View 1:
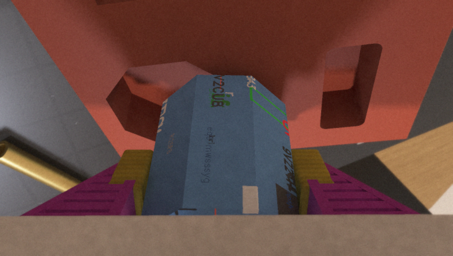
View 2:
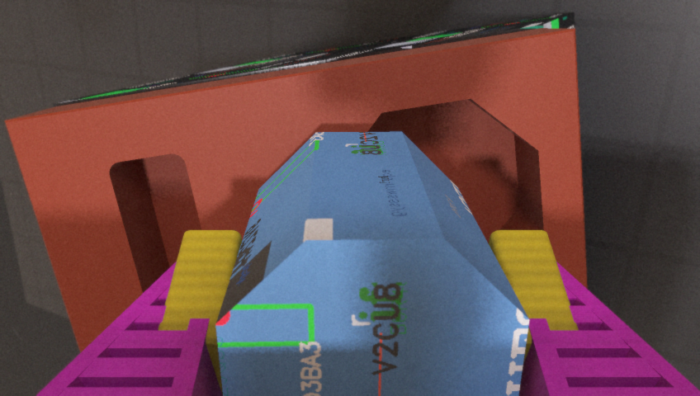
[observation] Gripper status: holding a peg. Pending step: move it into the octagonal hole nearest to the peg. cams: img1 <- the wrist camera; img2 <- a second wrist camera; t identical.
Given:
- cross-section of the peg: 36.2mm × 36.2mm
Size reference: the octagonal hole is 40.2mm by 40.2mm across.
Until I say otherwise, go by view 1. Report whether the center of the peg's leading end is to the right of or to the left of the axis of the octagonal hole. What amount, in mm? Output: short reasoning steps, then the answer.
Leading end at [223, 120], octagonal hole at [175, 109]
Gap along the axis ≈ 5.9 mm
Pushed straight in, it lands at [223, 106]
Its miss has a component of 48.4 px right
Scale that way ≈ 3.12 px/mm
Offset = 48.4 / 3.12 = 15.5 mm
So: right, 15.5 mm
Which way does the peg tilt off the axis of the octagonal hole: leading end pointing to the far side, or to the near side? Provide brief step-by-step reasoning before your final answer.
Leading end at [223, 120]
30 mm back along its center line: [221, 204]
If it were straight, that would be at [224, 210]
The difference has a component of 5.2 px to the near side
At about 1.67 px/mm, that's 5.2 / 1.67 = 3.1 mm
Its tail end leans asin(3.1 / 30) = 6° that way, so its leading end points to the far side
So: far side
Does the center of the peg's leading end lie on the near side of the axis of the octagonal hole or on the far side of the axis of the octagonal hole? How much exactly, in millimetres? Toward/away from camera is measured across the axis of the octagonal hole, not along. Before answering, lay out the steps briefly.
View 1: leading end at [223, 120], octagonal hole at [175, 109]
View 2: leading end at [358, 225], octagonal hole at [438, 207]
Let g be the gap along the axis, d the offset away from view 1's camera, and s the offset to the right in view 1
s ≈ 15.5 mm
In view 1 it looks 2.0 mm out along the axis: 0.78 g + 0.63 d - 0.05 s = 2.0
In view 2 it looks -3.3 mm out along the axis: 0.33 g - 0.81 d - 0.49 s = -3.3
Solving: g = 5.9 mm, d = -2.9 mm
So: near side, 2.9 mm
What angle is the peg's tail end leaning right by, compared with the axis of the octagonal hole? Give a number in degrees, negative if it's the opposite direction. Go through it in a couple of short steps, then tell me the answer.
Leading end at [223, 120]
30 mm back along its center line: [221, 204]
If it were straight, that would be at [224, 210]
The difference has a component of 4.1 px left
At about 3.84 px/mm, that's 4.1 / 3.84 = 1.1 mm
Its tail end leans asin(1.1 / 30) = 2° that way, so its leading end points right
So: -2
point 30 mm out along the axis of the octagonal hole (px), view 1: [167, 193]
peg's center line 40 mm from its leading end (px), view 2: [371, 364]
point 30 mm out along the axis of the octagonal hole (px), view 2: [468, 268]
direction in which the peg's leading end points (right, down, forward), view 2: [-0.03, -0.38, 0.92]
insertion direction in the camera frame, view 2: [0.00, -0.28, 0.96]
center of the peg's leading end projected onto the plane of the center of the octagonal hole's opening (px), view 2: [358, 215]
